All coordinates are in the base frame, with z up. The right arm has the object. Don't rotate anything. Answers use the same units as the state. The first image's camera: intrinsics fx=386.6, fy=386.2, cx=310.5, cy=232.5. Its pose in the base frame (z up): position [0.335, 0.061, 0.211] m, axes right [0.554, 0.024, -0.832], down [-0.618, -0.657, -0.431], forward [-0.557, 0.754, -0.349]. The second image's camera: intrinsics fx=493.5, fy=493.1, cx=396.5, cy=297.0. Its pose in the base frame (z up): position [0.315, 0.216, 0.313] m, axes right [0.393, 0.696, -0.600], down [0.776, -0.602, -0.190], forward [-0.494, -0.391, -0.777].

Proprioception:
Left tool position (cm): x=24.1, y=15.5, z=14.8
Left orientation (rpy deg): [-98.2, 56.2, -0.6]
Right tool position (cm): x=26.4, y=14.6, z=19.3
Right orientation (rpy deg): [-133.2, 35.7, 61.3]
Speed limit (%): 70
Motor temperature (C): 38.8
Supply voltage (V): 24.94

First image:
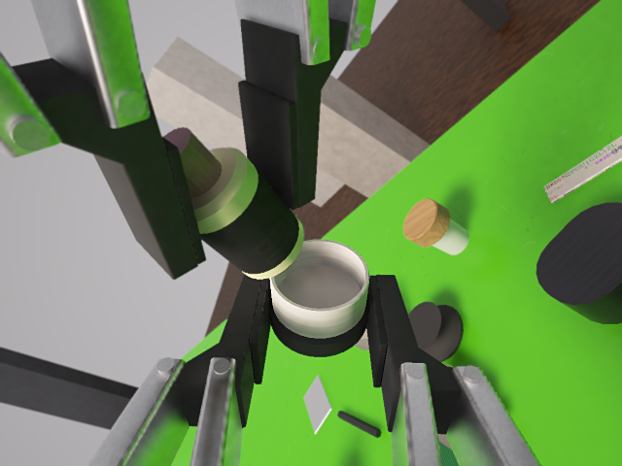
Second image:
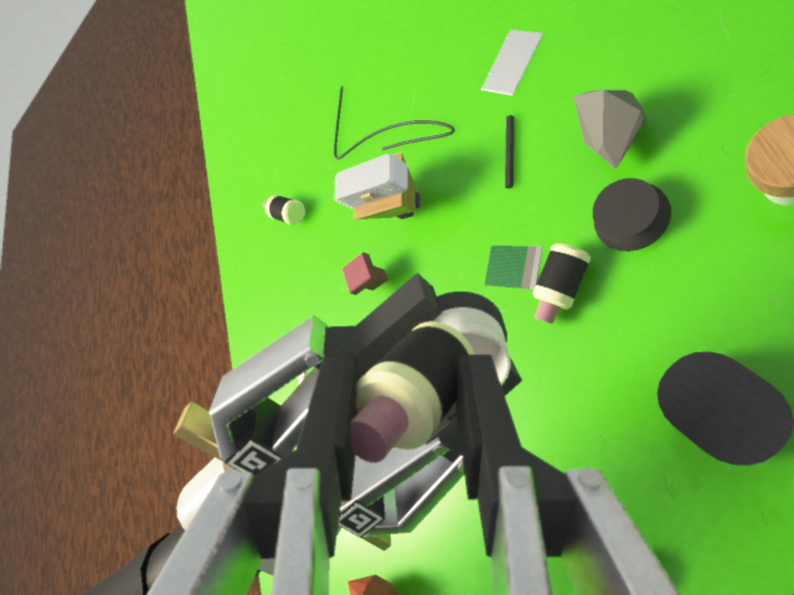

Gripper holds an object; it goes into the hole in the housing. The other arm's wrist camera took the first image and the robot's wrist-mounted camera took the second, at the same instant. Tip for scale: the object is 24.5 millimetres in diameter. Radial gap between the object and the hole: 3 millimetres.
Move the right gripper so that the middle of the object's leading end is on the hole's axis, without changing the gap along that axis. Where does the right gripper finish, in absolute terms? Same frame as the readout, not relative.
x=27.3, y=14.3, z=18.0
